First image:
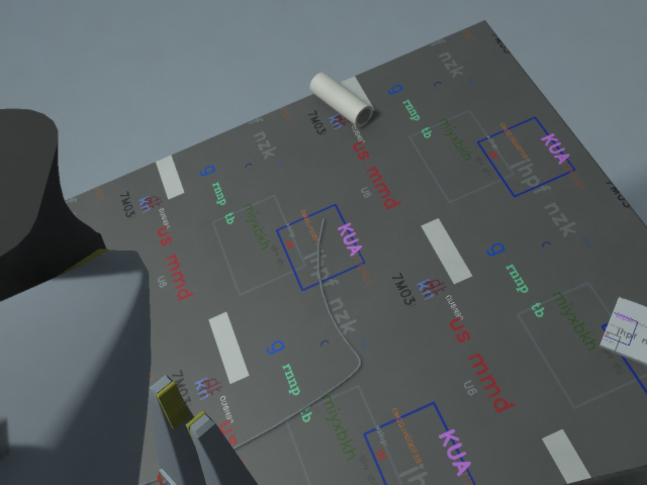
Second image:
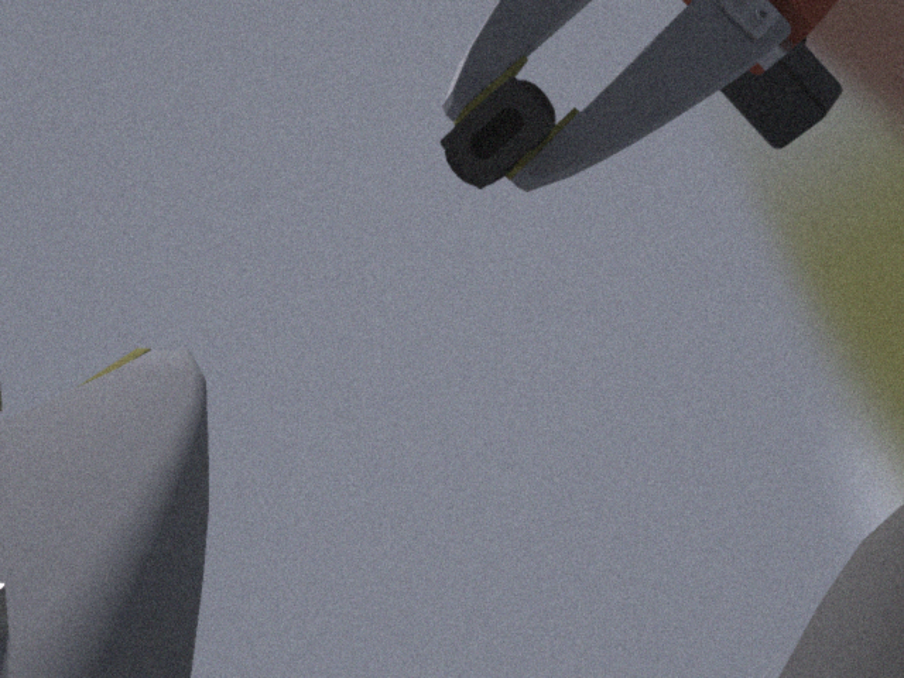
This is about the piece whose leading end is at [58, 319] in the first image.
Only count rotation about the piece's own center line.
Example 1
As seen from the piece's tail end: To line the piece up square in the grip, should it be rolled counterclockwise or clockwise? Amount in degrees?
4.5° clockwise
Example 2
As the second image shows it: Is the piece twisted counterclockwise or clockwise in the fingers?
clockwise
